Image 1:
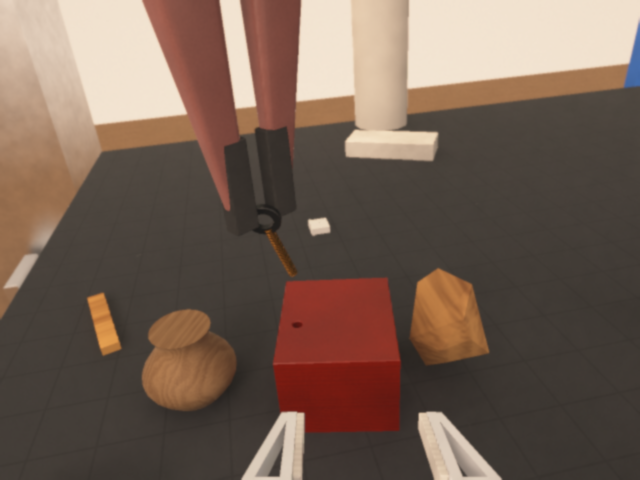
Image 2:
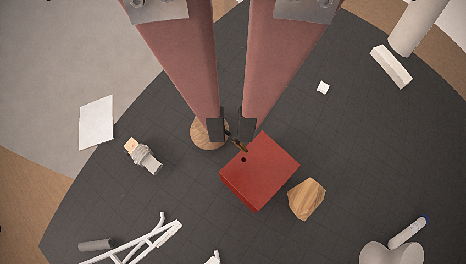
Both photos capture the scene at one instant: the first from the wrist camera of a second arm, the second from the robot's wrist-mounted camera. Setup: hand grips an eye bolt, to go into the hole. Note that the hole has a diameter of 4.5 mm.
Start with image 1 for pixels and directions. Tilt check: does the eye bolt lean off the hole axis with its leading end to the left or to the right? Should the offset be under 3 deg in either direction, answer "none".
Right

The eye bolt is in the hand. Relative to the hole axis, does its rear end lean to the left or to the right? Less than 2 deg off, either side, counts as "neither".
Left

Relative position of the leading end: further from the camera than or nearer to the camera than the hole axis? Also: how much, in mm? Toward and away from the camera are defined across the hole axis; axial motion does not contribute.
Nearer, 0.9 mm

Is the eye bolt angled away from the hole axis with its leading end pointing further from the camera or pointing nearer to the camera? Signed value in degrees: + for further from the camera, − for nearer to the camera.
13

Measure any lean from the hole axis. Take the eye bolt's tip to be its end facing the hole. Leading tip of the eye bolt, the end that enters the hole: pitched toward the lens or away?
Away
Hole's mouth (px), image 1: (297, 324)
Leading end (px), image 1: (293, 273)
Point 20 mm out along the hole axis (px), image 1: (293, 287)
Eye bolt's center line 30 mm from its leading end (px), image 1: (265, 223)
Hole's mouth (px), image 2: (243, 159)
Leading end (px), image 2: (245, 151)
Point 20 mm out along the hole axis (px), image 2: (245, 152)
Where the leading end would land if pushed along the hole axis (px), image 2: (243, 160)
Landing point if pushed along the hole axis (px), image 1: (299, 325)
